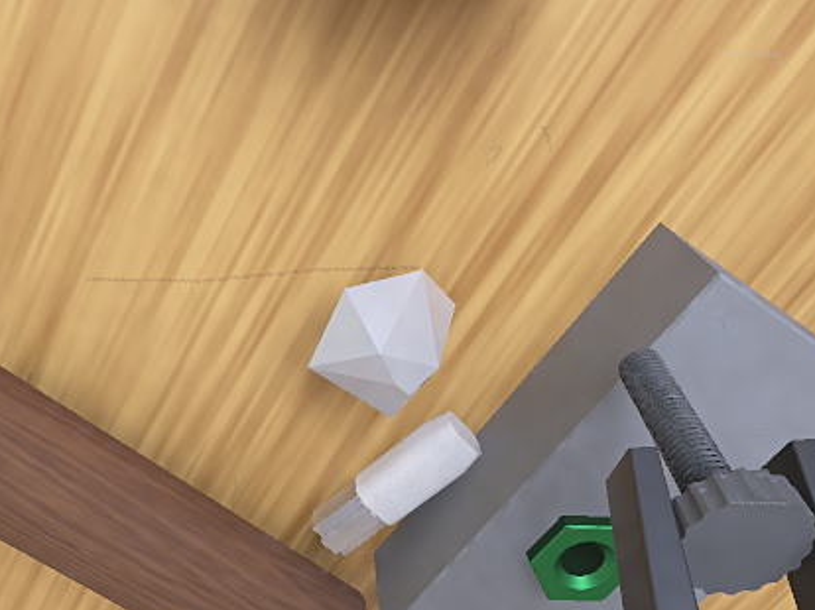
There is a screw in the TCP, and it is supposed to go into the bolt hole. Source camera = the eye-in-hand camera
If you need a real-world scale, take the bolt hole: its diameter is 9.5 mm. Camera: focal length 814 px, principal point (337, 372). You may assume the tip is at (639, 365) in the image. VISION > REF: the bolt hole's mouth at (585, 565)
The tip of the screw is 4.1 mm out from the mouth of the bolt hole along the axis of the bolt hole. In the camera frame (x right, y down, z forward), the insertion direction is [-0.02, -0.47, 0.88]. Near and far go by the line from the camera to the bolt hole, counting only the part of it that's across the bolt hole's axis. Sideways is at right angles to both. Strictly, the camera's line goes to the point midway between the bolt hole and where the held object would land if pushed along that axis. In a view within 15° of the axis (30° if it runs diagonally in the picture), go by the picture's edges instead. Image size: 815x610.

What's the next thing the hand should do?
Swing the screw's tail end 3 degrees right and 6 degrees towards the camera, pivoting on its tip. Move the screw 27.0 mm left and 42.4 mm away from the camera. Then slide it straight in.
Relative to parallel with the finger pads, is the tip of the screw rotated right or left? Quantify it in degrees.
0 degrees
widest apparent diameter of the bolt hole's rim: 45 px
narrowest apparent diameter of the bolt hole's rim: 33 px
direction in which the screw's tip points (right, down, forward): [-0.02, -0.57, 0.82]
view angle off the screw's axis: 40 degrees
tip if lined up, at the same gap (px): (591, 579)
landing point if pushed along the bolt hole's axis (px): (631, 355)
